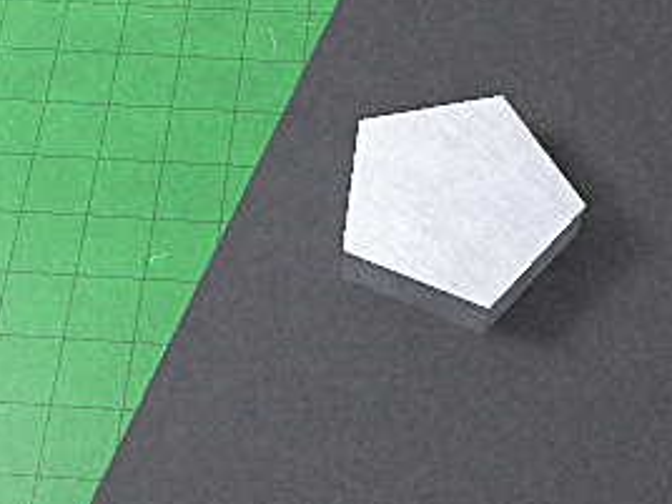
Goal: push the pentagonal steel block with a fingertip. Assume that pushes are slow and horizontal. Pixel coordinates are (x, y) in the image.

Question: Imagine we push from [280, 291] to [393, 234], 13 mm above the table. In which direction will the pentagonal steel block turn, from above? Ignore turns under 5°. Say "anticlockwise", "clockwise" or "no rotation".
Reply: no rotation
